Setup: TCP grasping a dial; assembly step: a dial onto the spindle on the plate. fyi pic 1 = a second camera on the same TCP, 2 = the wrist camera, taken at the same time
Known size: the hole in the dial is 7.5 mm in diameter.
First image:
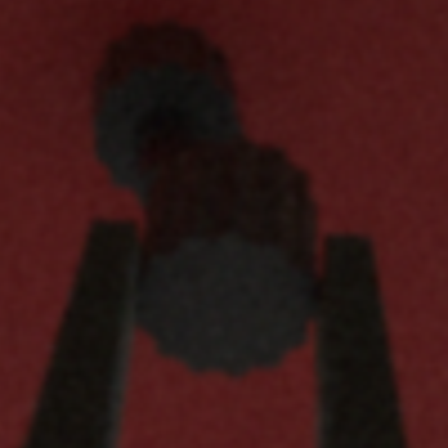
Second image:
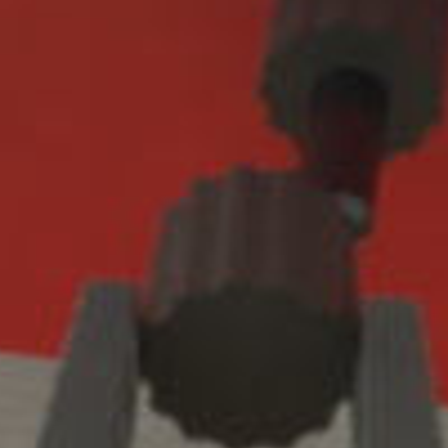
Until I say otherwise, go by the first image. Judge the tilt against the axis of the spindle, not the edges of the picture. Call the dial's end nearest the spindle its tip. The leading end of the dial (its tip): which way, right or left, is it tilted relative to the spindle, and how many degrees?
Right, 7°
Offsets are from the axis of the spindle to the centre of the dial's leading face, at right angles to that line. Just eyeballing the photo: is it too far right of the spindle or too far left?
It's too far right.
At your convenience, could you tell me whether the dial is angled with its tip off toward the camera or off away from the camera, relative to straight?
Toward
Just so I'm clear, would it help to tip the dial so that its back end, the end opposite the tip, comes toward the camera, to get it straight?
Yes
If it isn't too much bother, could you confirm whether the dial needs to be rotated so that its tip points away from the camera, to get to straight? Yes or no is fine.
Yes
